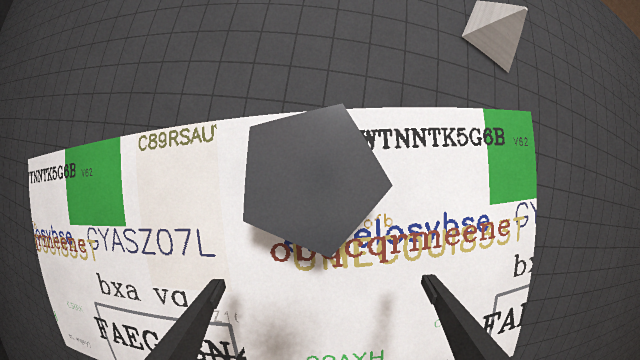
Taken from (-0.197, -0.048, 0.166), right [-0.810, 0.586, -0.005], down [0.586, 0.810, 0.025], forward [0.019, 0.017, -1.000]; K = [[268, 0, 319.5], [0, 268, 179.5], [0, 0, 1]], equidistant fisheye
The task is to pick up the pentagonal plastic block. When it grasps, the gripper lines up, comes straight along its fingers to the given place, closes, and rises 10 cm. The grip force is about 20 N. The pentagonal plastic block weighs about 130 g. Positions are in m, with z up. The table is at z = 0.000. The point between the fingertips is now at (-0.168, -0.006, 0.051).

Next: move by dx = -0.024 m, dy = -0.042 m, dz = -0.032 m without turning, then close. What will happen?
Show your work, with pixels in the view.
Open fingertips: (231, 179) and (396, 175)
Their height above the table: 0.019 m
Way in: clear.
The fingers overlap it by 0.018 m from their tips.
Width at the pads: 0.073 m
Once gripped, the pads press on it head-on.
Weight: about 130 g
Center of mass: (312, 178)
The pads can hold that.
Answer: It's held firmly, and lifts cleanly.

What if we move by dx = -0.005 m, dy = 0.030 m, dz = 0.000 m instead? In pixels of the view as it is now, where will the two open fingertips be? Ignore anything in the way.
(271, 324) and (453, 311)

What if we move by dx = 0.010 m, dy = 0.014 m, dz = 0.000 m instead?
(230, 314) and (418, 310)

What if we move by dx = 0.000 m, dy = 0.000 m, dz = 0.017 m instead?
(212, 297) and (434, 292)
